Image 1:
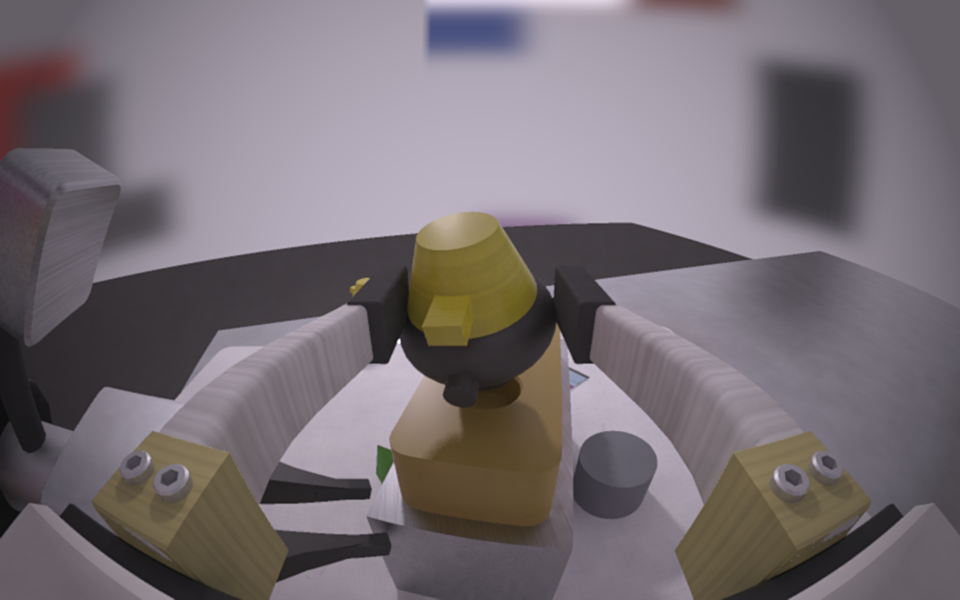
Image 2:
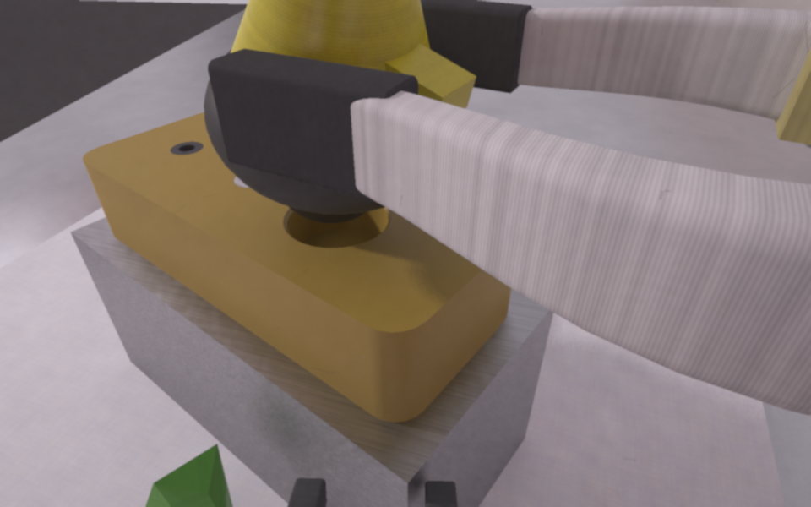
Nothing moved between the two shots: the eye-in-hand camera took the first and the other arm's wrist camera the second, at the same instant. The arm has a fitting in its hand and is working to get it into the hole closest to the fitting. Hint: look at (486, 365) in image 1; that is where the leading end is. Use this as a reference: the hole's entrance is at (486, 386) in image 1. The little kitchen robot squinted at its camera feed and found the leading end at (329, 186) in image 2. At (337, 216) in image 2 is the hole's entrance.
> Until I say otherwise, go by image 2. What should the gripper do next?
Tilt the fitting's back end 7° left and 17° farther from the camera, pivoting on its leading end. Move the fitting 1.6 mm right and 1.3 mm closer to the camera. Then push it straight in.
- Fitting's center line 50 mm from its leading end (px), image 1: (463, 259)
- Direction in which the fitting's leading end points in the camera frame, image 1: [0.16, 0.79, 0.59]
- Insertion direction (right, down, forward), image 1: [0.00, 0.93, 0.36]
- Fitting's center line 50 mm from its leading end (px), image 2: (339, 8)
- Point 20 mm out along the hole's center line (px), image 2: (331, 151)
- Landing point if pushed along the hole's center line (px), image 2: (332, 214)
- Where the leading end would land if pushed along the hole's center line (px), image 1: (486, 383)
